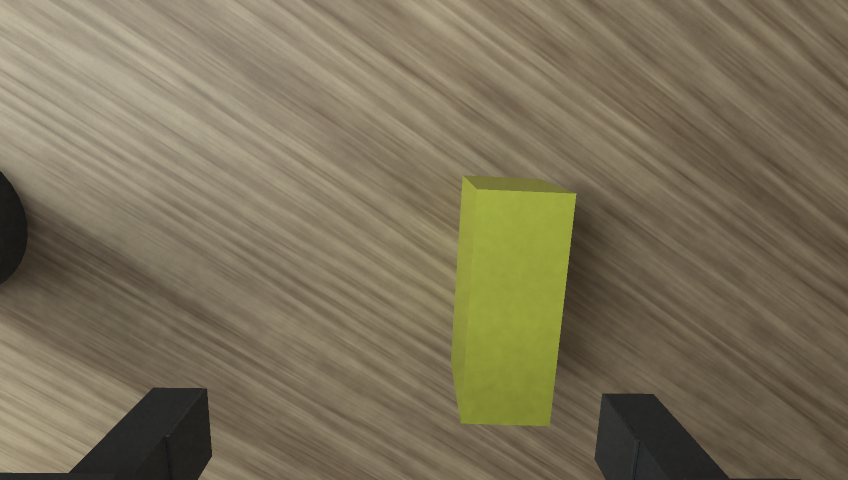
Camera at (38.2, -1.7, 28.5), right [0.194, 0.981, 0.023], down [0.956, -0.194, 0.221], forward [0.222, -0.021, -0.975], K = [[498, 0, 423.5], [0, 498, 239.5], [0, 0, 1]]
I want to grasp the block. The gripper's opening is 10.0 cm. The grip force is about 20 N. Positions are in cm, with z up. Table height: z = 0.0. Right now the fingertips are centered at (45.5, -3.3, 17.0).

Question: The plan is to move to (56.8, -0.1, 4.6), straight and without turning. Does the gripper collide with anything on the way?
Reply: No
